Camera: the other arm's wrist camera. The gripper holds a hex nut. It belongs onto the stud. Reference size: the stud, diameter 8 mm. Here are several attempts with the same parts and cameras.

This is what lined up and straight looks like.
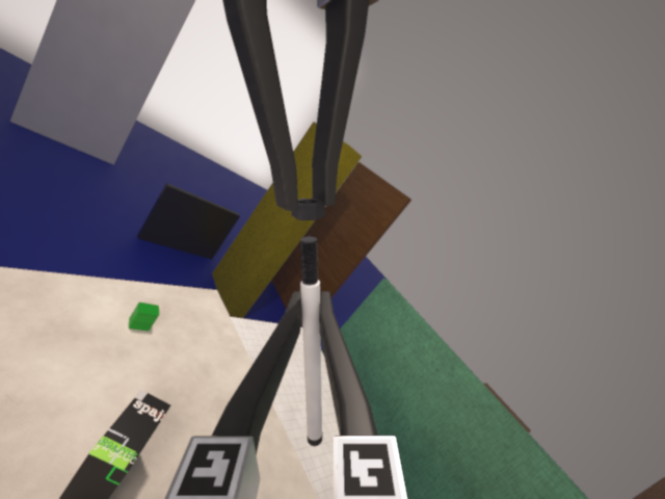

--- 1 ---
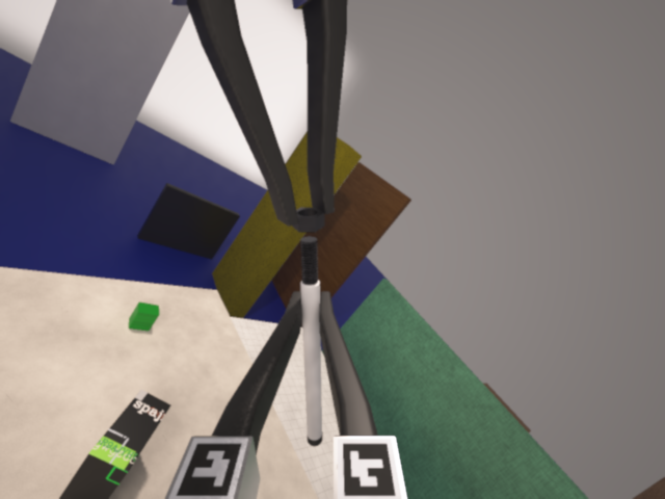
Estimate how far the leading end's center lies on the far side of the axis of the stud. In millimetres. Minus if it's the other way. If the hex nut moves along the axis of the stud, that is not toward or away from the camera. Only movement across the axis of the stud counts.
0
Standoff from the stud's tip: 6 mm

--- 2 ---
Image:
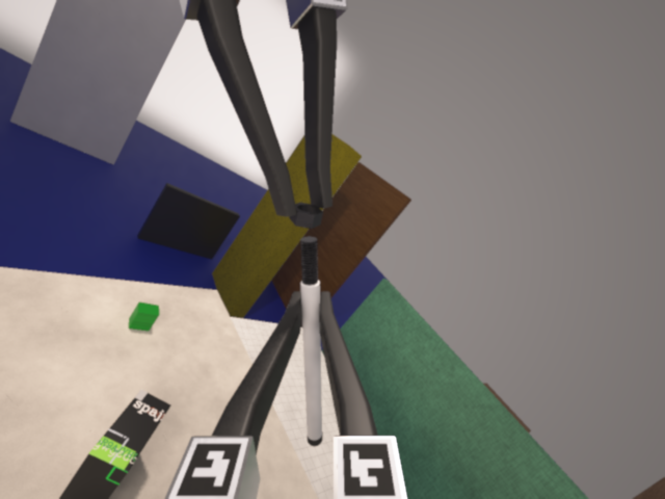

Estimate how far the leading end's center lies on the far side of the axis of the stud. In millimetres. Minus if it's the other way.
3
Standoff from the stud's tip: 7 mm

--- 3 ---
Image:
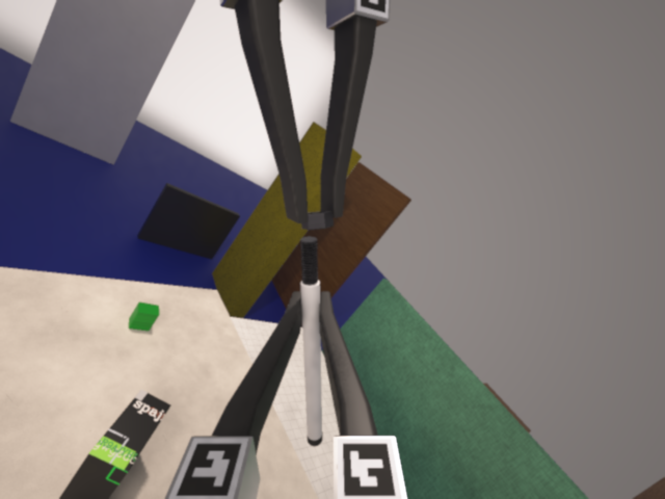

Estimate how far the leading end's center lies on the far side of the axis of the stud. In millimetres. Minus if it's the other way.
2
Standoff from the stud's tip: 5 mm

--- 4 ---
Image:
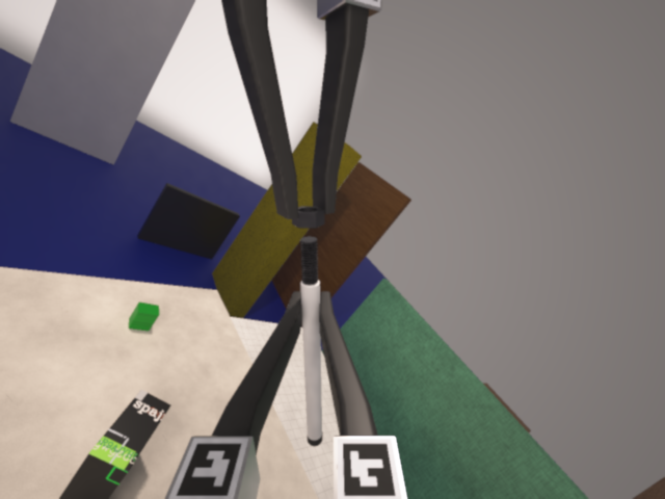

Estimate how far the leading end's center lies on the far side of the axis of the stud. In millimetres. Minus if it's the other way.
0
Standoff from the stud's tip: 7 mm

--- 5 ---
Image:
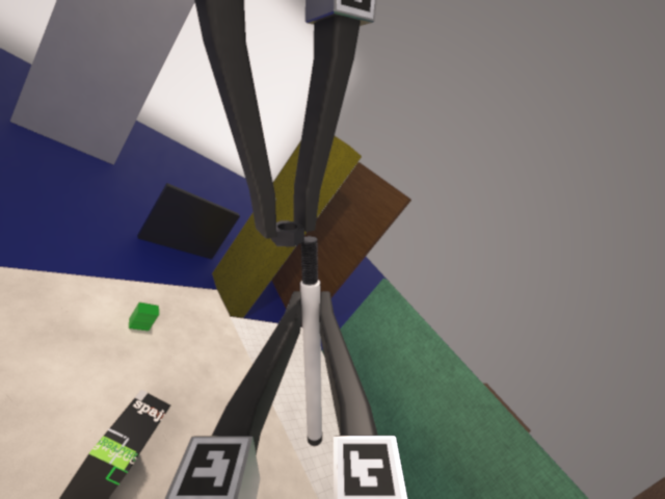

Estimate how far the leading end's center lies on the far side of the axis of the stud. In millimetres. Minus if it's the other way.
-4
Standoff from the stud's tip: 1 mm

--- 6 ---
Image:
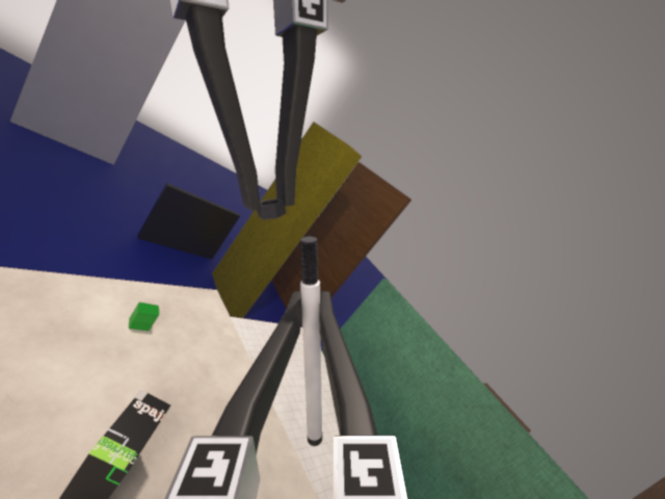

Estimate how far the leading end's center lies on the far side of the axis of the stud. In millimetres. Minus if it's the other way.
22
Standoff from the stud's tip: 6 mm

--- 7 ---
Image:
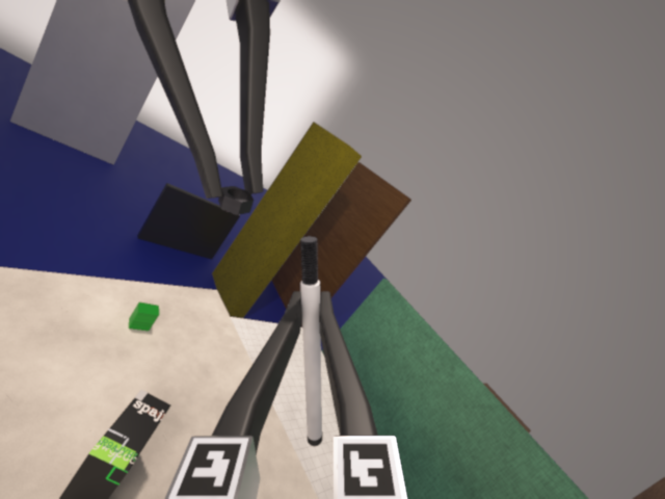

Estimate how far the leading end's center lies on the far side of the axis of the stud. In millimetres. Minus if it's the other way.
9
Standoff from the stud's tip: 15 mm
